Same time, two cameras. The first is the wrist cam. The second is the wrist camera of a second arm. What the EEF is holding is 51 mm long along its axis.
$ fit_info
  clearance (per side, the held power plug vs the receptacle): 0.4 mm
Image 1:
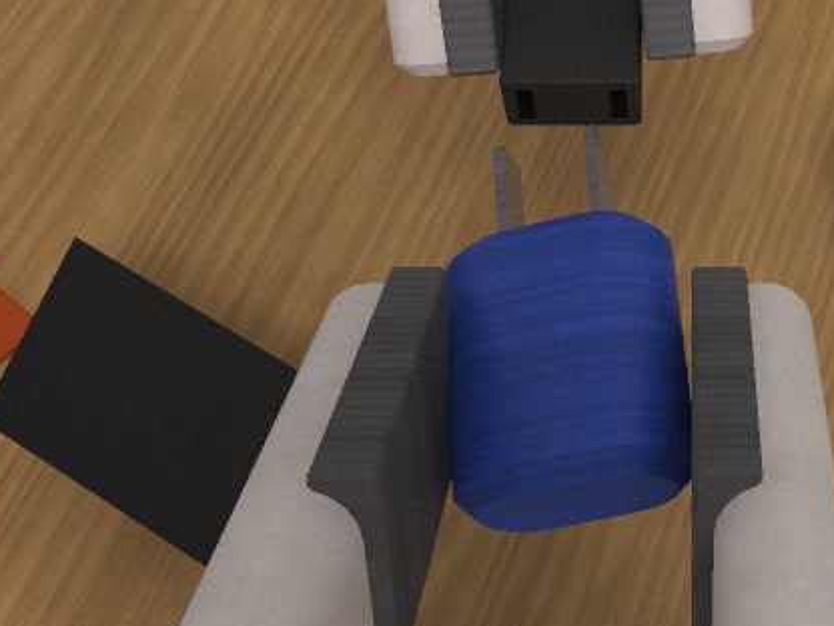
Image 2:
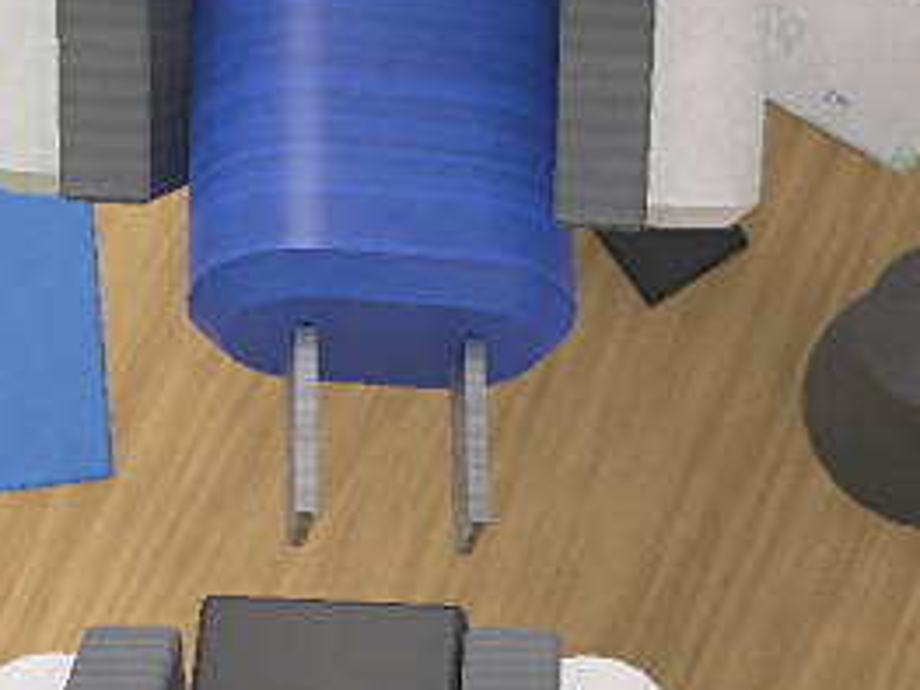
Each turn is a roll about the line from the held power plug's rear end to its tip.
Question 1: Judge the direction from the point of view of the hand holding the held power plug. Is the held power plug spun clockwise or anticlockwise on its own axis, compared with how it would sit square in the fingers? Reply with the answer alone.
Anticlockwise
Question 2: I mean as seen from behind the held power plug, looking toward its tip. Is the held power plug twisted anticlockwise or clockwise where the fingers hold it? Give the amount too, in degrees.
Anticlockwise, 16 degrees
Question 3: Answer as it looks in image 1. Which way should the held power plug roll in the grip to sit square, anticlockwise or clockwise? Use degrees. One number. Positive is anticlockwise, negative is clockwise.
-16
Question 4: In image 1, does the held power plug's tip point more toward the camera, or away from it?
Away
